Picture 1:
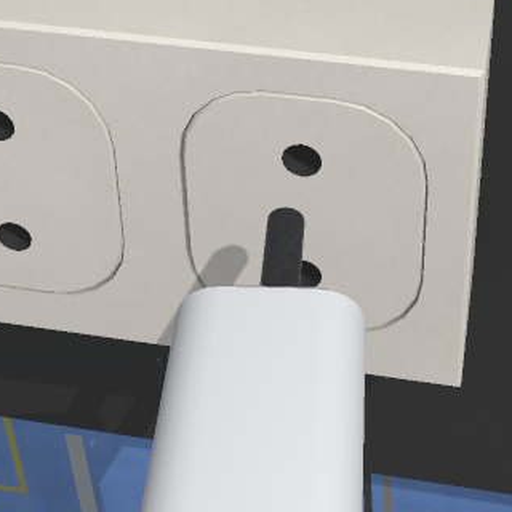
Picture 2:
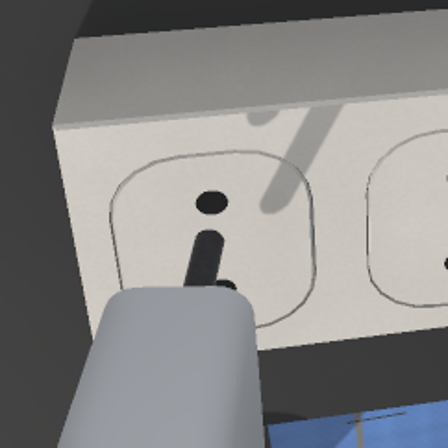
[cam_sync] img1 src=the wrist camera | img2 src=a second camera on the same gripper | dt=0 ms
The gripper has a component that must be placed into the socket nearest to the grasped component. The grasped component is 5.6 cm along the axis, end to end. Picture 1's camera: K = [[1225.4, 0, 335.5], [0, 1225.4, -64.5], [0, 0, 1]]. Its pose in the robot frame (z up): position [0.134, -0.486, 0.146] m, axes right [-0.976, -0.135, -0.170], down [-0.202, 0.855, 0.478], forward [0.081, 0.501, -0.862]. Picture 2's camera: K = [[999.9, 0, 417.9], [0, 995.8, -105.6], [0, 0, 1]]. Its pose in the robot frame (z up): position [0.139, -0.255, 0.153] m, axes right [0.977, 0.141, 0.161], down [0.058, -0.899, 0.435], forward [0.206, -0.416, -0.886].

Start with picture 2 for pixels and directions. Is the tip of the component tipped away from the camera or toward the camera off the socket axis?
away

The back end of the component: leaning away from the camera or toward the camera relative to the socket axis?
toward
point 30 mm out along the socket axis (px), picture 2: (212, 414)
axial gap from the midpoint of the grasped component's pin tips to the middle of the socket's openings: 8.9 mm
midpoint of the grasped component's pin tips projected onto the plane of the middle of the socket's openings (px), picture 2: (216, 243)
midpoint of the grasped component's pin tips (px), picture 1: (288, 275)
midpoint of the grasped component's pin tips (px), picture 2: (215, 287)
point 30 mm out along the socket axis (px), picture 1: (247, 411)
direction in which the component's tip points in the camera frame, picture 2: [-0.02, -0.40, 0.92]
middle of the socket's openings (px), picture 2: (216, 247)
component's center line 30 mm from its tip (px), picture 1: (267, 502)

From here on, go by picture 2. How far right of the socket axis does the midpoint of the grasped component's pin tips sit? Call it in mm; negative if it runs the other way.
-0.1
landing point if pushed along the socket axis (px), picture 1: (302, 224)
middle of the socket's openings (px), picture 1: (302, 219)

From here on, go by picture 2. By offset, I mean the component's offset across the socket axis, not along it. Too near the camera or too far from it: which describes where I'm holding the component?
Too near the camera.

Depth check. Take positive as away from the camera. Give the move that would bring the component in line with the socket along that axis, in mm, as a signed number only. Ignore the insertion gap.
+0.9
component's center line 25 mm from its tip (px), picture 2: (183, 432)

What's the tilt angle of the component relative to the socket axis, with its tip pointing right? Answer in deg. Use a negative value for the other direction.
8.1

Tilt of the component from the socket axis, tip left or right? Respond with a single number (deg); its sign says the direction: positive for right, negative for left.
8.1

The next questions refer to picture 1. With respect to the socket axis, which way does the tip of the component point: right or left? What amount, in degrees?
left, 8.3 degrees

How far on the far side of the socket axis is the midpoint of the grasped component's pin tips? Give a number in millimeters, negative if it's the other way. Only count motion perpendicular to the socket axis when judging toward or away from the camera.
0.9

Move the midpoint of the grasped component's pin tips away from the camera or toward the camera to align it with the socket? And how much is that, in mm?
toward, 0.9 mm
